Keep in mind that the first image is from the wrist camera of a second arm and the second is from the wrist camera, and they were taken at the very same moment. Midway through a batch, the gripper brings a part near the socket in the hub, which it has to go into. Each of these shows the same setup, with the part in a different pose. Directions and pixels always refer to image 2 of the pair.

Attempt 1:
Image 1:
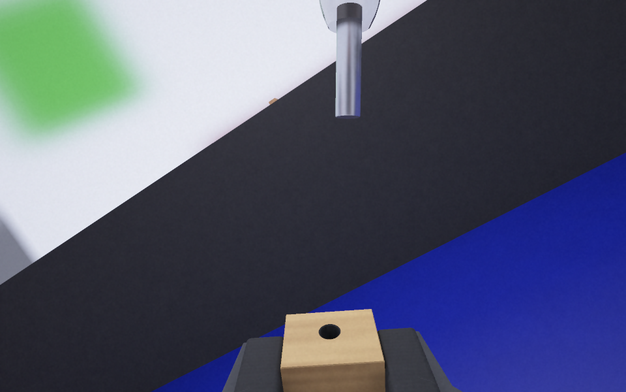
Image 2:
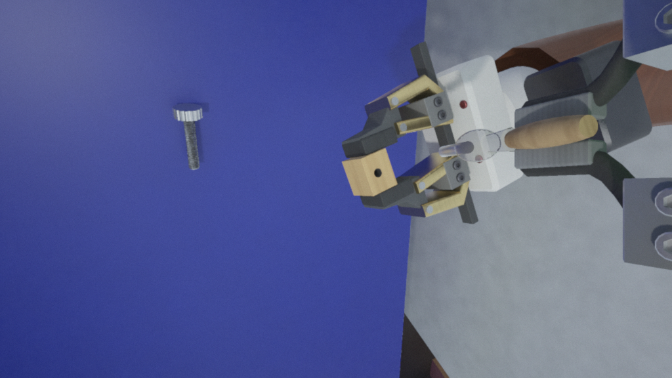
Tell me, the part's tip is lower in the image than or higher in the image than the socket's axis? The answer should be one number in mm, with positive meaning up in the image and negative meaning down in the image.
6.6

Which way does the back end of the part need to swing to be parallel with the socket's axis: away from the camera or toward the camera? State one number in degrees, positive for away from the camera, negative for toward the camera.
16

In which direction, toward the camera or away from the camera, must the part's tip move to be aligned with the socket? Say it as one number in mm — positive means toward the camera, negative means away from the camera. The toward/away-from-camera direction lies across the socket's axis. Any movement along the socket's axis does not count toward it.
0.9
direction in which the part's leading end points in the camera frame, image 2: [-0.18, -0.02, 0.98]

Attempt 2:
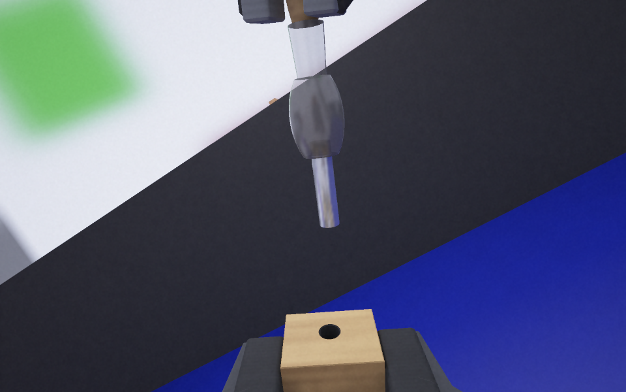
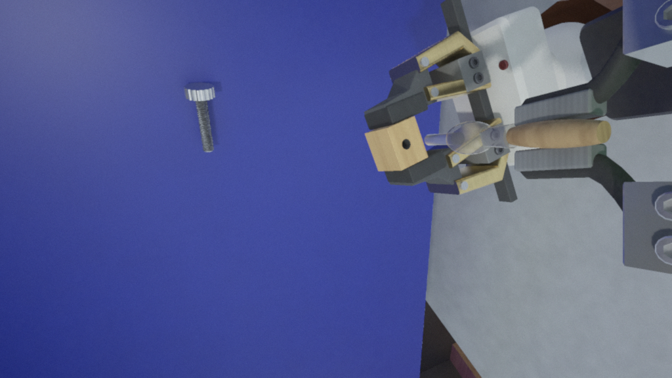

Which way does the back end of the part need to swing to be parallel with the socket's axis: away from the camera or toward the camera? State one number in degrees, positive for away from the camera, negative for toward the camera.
4

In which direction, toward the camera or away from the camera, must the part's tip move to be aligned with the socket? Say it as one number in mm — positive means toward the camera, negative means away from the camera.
-6.1
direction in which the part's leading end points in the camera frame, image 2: [-0.34, -0.11, 0.93]

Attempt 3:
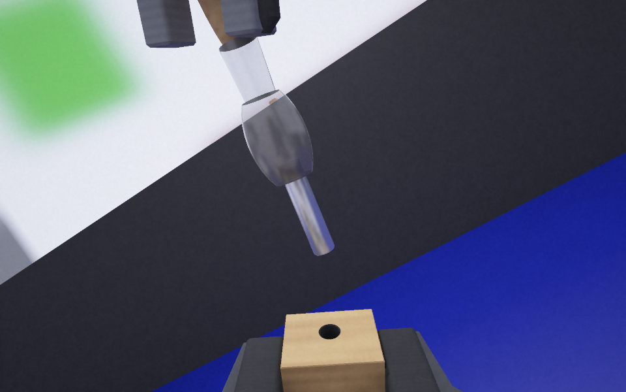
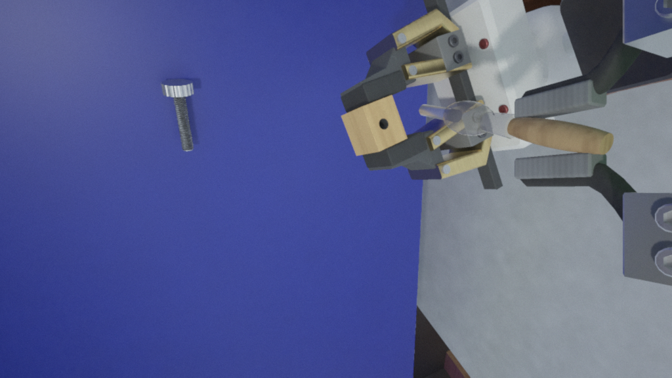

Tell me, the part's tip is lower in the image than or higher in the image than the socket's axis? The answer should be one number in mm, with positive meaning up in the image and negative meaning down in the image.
0.6

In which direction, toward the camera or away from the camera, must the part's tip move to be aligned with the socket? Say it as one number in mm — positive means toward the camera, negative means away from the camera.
3.9
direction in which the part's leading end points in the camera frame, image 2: [-0.42, -0.32, 0.85]
